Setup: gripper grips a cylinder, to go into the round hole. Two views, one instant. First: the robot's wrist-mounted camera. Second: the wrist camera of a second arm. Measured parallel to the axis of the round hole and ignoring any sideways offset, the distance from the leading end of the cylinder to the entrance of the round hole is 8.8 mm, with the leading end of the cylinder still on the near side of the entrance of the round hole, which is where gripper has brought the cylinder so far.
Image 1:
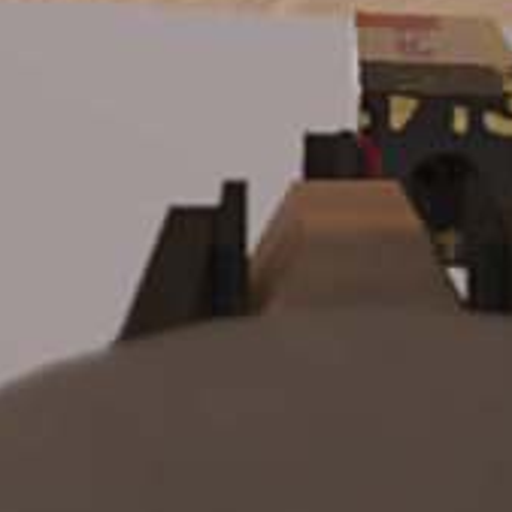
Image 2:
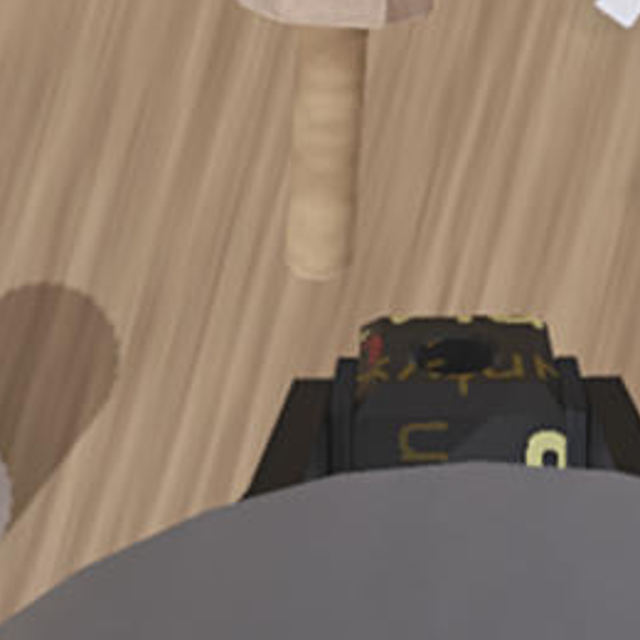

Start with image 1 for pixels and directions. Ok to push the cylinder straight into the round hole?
No. Tilt the cylinder's back end 4.3° left and 2.8° toward the bottom of the picture, pivoting on its leading end. Shift the cylinder 13.5 mm right. Then push it straight in.
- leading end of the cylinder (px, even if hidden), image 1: (323, 210)
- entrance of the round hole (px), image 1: (446, 192)
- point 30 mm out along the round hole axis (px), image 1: (467, 273)
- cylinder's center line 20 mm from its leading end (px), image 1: (338, 255)
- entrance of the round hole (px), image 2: (453, 352)
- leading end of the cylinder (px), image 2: (318, 272)
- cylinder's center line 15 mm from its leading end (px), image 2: (327, 124)
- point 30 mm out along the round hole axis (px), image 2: (454, 63)
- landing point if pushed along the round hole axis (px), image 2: (319, 354)
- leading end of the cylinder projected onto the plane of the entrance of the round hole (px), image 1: (323, 189)
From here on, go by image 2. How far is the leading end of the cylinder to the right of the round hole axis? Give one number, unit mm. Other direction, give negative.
-13.5
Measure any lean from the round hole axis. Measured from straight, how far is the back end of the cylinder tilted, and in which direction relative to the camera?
2.8°, away from the camera
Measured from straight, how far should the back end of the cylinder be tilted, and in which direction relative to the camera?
2.8°, toward the camera
